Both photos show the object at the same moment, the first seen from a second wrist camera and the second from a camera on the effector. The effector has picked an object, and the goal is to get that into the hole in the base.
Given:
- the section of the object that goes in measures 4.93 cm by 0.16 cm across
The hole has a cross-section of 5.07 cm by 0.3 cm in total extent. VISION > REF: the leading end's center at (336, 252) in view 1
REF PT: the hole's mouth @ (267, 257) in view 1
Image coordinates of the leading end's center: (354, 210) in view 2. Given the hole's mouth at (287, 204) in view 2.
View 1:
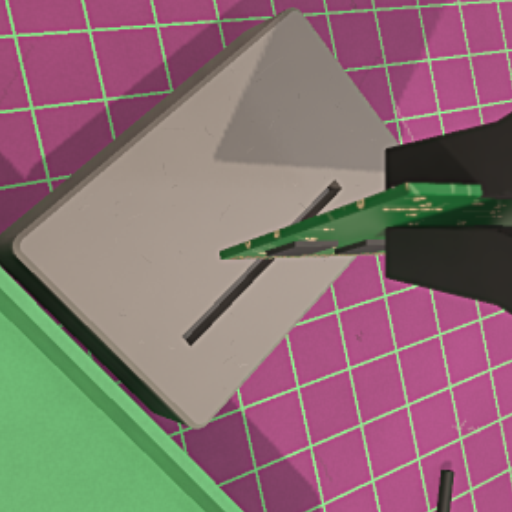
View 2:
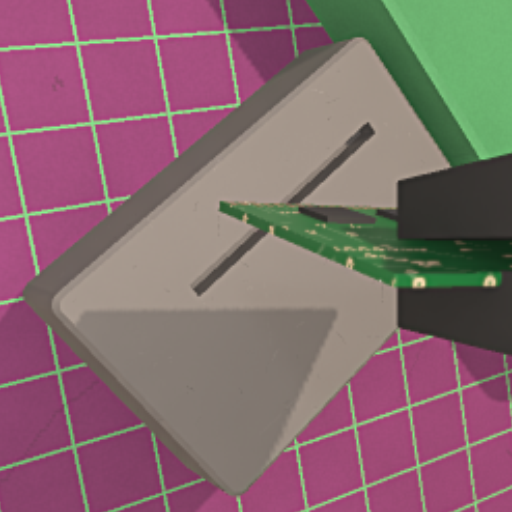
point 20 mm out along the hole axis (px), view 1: (311, 256)
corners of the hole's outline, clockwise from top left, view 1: (334, 179), (342, 188), (191, 346), (181, 336)
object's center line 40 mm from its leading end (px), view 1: (468, 214)
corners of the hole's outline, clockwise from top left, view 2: (189, 285), (367, 121), (375, 132), (199, 296)
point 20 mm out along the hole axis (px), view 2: (336, 206)
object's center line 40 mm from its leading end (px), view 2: (485, 253)
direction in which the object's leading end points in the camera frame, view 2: [-0.55, -0.19, 0.81]
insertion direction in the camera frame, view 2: [-0.59, -0.06, 0.81]
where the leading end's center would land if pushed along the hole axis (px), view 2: (283, 207)
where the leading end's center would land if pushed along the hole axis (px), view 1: (271, 254)
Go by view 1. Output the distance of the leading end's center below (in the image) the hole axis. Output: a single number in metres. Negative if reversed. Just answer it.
-0.0006
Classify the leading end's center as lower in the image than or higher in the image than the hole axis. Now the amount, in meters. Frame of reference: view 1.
higher, 0.0006 m
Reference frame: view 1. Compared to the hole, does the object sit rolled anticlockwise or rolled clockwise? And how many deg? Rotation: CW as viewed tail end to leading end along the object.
clockwise, 42°
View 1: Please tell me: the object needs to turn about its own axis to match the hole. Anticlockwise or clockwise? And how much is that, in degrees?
anticlockwise, 42°
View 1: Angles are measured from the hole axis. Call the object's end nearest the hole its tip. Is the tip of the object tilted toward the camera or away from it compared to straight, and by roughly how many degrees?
Toward the camera, 2°
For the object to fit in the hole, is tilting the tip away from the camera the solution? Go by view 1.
Yes
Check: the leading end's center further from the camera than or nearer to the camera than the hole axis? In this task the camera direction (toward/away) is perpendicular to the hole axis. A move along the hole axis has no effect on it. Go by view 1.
further
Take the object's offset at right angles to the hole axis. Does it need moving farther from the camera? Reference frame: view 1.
No.
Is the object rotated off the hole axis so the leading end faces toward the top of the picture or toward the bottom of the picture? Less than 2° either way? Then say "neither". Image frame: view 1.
down
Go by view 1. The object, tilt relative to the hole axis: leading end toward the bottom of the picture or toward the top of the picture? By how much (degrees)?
down, 8°
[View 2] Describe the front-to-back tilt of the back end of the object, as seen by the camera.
Leaning toward the camera
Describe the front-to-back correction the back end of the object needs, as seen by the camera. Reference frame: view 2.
Leaning away from the camera
